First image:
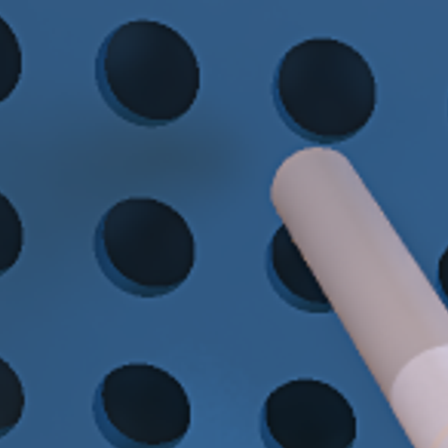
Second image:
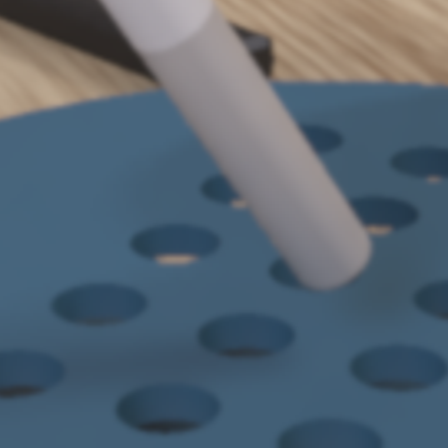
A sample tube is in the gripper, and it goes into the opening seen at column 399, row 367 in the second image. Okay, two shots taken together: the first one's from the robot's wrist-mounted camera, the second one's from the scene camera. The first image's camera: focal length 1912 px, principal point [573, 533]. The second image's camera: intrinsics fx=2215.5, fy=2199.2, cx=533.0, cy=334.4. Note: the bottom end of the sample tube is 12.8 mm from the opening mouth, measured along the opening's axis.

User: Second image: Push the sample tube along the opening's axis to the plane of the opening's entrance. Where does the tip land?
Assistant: [335, 356]

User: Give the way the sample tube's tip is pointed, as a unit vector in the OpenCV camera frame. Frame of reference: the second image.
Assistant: [0.38, 0.63, 0.67]

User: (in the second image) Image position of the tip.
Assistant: [336, 262]

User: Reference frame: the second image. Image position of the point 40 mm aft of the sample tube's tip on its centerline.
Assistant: [171, 20]

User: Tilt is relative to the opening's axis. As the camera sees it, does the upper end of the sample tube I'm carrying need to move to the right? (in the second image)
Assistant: Yes

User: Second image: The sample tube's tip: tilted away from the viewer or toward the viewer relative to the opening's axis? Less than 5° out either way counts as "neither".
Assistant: Away

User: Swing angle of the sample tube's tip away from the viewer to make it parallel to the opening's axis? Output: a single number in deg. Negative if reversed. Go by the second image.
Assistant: -18

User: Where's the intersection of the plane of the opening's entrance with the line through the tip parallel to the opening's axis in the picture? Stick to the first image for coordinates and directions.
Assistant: [325, 162]

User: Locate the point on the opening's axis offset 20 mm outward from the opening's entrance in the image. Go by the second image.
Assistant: [402, 218]

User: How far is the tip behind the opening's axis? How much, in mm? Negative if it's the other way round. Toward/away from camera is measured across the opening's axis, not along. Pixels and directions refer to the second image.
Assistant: 3

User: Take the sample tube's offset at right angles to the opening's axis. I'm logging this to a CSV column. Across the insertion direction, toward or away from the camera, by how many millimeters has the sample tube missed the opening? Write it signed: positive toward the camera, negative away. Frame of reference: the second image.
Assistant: -3

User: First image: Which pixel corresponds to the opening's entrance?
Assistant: [324, 91]

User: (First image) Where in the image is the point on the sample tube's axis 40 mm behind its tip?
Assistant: [438, 387]

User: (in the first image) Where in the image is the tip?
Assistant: [311, 183]
